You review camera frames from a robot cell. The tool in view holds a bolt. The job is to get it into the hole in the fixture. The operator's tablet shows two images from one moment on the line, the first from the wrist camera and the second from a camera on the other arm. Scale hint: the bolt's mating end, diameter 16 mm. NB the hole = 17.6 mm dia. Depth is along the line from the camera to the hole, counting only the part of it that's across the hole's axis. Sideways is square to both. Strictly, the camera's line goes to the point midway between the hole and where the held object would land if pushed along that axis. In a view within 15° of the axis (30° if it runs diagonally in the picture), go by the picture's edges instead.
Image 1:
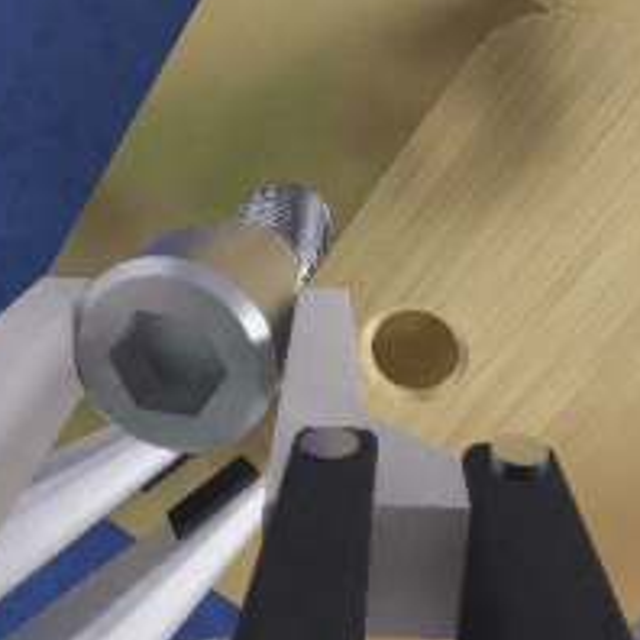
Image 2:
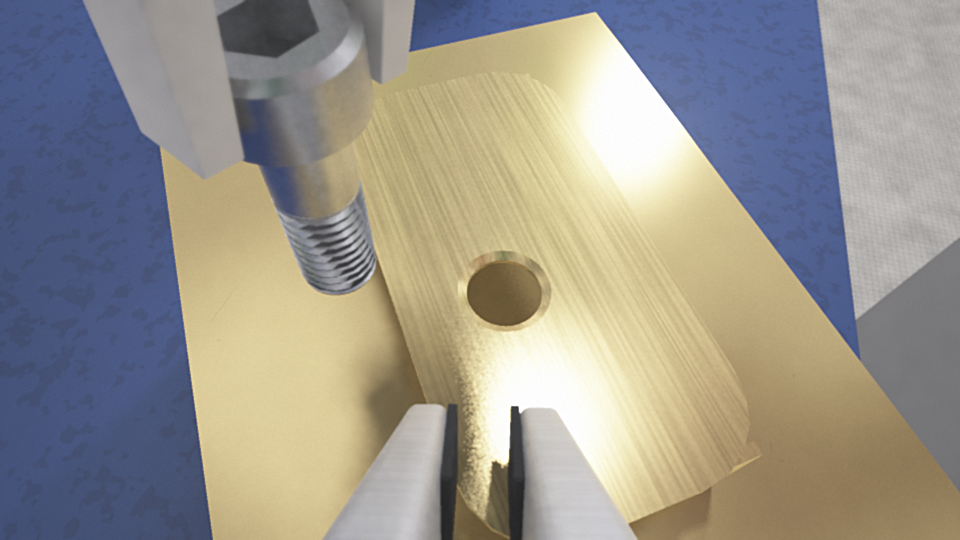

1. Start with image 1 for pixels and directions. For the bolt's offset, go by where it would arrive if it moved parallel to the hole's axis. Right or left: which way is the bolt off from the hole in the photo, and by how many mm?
Left, 31.4 mm
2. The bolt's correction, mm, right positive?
31.4 mm
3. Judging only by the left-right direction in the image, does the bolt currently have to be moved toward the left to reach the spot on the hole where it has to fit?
No
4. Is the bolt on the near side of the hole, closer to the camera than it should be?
Yes
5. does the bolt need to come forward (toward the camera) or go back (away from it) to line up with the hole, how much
back, 17.1 mm
